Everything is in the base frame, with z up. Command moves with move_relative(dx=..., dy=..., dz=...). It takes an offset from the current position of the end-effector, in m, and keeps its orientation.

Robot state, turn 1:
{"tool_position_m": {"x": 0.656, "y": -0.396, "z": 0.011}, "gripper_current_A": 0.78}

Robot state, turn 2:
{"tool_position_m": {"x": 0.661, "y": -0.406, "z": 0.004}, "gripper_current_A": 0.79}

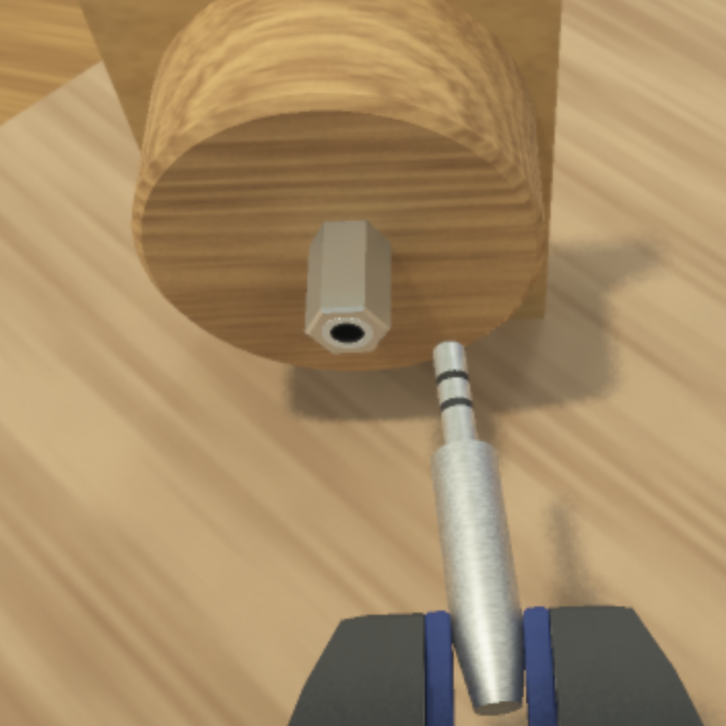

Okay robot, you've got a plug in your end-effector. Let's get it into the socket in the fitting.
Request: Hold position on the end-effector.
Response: move_relative(dx=0.000, dy=0.000, dz=0.000)
